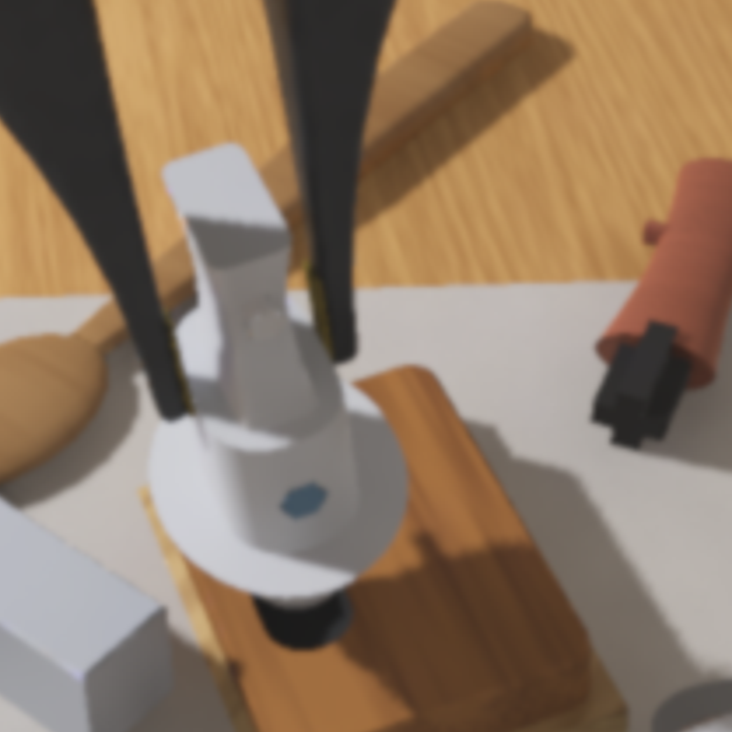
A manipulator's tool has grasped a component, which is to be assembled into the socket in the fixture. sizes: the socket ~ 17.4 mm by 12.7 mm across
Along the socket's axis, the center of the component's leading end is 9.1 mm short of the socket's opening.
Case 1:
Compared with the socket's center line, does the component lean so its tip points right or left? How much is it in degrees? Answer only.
0 degrees

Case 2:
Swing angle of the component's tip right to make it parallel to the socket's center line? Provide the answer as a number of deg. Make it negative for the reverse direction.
0
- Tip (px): (293, 561)
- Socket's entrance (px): (301, 602)
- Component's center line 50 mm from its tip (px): (242, 292)
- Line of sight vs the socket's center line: 39 degrees
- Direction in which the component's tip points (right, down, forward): [0.17, 0.66, 0.73]
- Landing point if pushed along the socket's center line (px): (301, 603)
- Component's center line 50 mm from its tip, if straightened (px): (240, 292)
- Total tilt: 0 degrees
